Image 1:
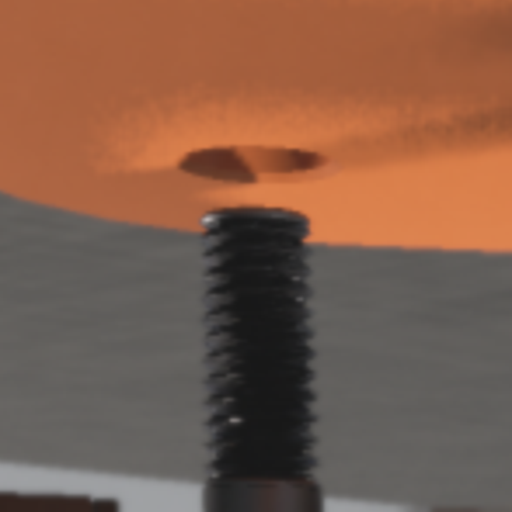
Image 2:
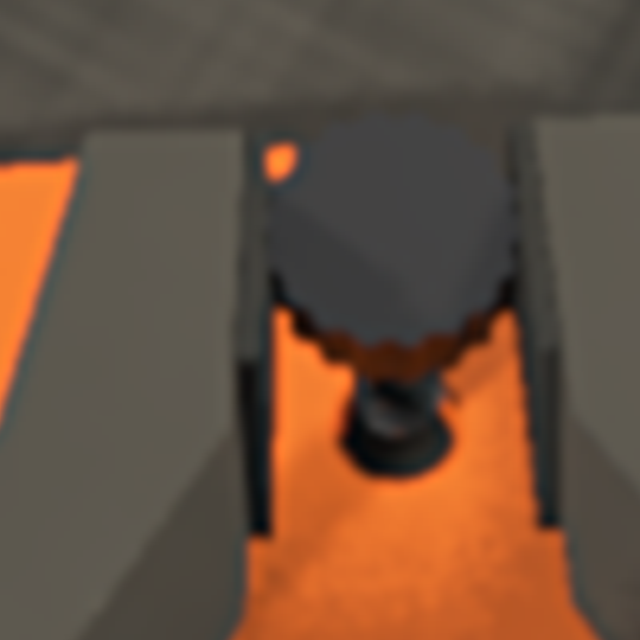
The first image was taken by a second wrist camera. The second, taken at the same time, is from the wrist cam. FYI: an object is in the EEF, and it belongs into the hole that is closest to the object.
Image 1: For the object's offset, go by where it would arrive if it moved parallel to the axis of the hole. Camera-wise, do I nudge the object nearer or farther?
nearer
